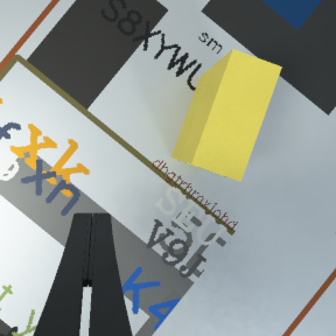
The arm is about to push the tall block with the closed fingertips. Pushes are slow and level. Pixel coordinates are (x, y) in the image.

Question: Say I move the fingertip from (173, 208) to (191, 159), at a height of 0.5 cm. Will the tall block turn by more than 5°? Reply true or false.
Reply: false
